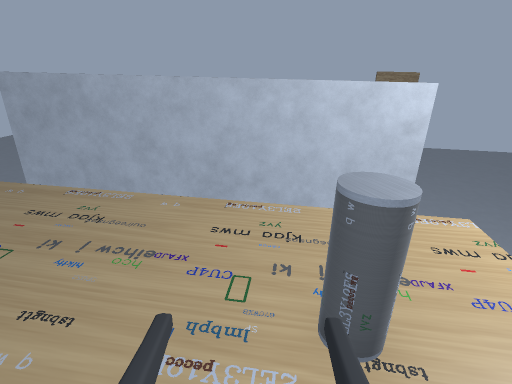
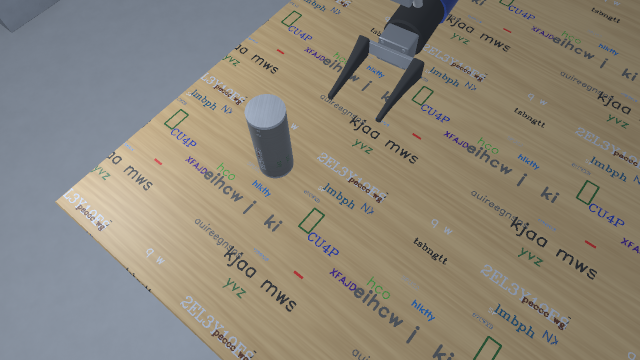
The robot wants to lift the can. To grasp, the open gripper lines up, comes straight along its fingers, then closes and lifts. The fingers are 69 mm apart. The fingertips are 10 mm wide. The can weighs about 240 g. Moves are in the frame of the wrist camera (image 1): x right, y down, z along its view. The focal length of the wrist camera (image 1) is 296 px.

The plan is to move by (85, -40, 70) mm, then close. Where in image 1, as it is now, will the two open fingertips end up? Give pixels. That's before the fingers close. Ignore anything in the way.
(324, 218) and (425, 221)

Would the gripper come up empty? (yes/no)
no

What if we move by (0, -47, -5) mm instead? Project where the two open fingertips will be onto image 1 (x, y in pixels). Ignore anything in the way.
(169, 217) and (327, 221)

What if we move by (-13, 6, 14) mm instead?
(154, 320) and (292, 324)

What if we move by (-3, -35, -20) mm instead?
(151, 250) and (330, 255)

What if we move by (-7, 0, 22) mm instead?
(170, 301) and (301, 305)

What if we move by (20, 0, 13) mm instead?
(220, 308) and (359, 312)
